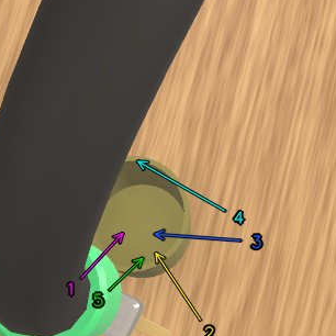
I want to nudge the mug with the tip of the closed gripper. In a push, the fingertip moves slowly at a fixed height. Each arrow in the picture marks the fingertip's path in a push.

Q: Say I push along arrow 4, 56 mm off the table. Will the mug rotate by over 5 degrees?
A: Yes.
